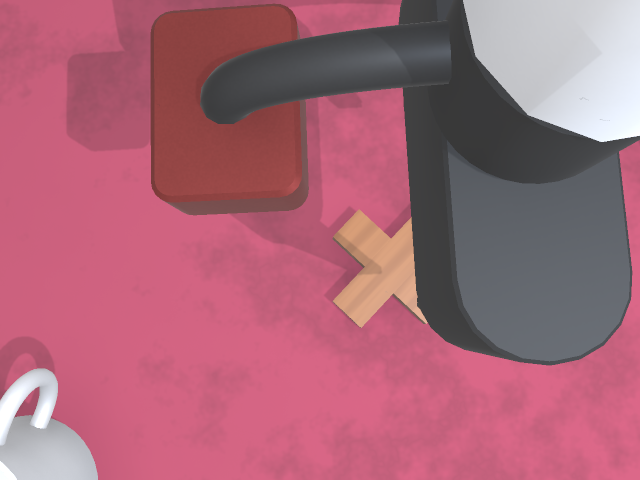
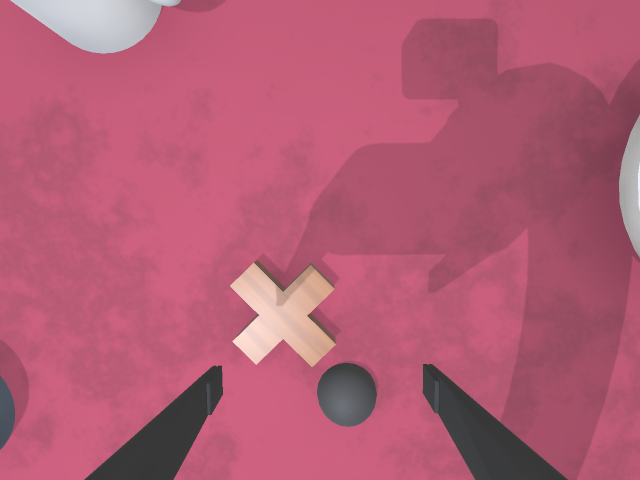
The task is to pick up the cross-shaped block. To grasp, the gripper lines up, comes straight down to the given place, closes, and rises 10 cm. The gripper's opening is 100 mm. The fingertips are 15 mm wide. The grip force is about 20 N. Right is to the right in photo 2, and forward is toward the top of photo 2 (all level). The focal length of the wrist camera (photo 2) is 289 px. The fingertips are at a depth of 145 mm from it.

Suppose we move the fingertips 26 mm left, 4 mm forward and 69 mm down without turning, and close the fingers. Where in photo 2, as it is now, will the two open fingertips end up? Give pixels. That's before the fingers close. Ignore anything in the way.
[219, 323] and [355, 322]

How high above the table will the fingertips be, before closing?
6 mm

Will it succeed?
Yes.

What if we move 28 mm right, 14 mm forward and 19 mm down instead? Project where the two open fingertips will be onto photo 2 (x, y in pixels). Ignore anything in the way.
[283, 338] and [461, 336]

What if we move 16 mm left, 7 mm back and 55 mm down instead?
[227, 345] and [371, 344]

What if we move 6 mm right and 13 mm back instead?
[234, 404] and [433, 402]
